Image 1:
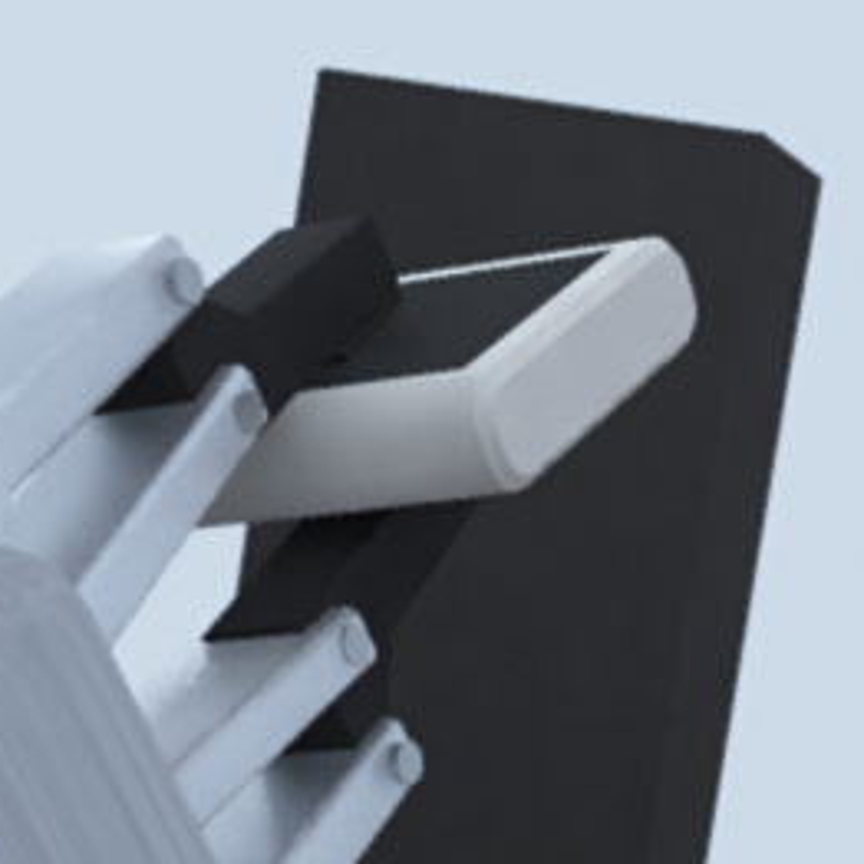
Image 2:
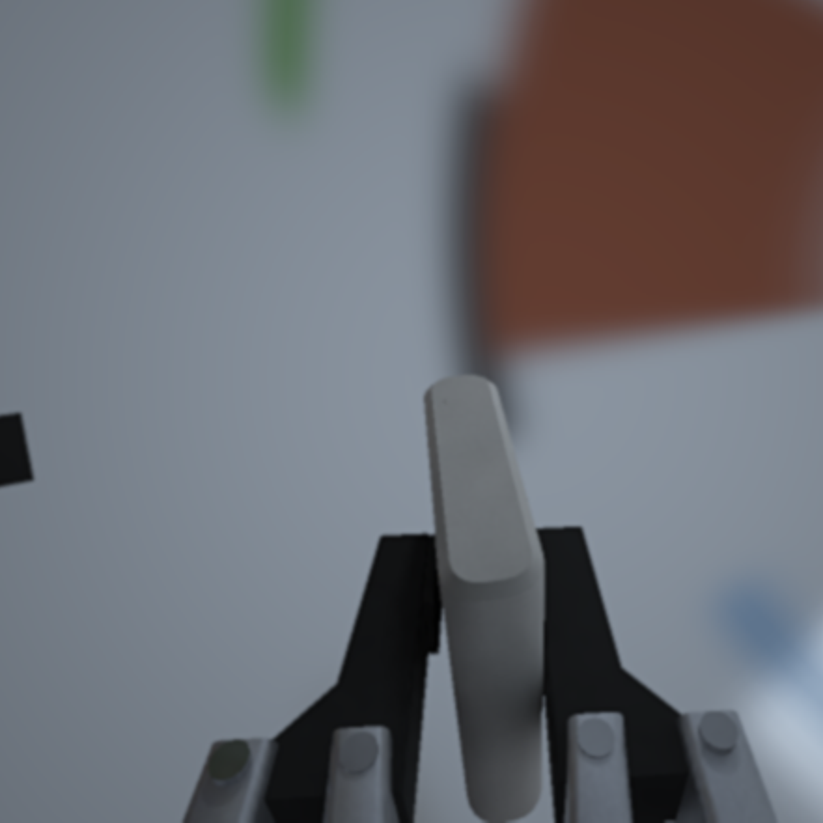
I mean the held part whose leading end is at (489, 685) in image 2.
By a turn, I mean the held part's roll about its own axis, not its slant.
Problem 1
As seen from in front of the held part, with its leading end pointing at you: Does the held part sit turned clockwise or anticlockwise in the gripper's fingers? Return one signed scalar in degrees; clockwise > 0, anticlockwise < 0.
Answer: 8

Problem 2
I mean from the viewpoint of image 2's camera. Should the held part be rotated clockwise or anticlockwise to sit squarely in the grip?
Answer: Clockwise

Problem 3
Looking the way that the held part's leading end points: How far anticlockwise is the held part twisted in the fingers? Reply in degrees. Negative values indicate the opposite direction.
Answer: 8

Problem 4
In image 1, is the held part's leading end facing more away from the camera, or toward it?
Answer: Toward

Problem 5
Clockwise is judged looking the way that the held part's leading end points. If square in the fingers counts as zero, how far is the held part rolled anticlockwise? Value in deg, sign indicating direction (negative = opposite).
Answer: 8
